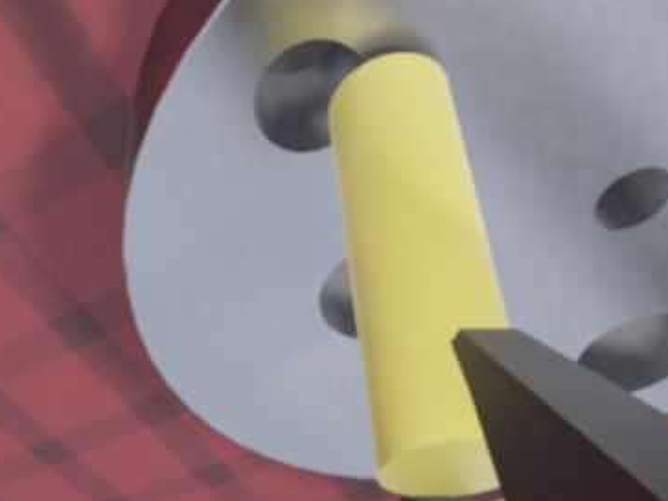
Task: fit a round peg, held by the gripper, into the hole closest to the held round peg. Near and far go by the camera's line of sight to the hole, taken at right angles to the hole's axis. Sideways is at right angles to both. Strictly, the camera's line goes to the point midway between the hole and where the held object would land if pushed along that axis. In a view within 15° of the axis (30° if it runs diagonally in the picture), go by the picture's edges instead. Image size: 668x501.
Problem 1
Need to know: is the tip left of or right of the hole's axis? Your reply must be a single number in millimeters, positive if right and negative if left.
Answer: 14
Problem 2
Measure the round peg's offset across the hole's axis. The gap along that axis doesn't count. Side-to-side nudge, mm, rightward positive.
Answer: -14 mm
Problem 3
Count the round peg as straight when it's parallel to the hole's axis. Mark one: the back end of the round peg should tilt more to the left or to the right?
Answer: right
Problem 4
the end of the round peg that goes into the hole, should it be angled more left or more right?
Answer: left
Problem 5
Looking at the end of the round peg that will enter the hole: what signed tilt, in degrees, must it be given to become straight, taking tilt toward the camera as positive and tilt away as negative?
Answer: -11°
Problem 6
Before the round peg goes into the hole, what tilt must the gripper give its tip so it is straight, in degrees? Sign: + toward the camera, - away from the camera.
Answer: -11°
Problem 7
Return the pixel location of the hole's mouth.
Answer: (310, 99)
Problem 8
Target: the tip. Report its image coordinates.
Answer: (386, 105)
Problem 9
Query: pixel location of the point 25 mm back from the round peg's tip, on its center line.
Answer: (402, 189)
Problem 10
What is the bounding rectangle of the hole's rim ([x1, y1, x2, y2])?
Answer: [253, 38, 368, 152]
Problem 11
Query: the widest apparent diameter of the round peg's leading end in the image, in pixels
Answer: 126 px
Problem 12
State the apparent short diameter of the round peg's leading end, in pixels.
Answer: 89 px
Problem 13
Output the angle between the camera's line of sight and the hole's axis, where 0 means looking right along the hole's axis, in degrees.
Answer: 28°
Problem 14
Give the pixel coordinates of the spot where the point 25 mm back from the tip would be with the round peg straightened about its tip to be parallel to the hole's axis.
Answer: (412, 165)
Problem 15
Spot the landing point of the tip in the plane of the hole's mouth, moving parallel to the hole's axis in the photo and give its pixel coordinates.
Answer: (384, 99)
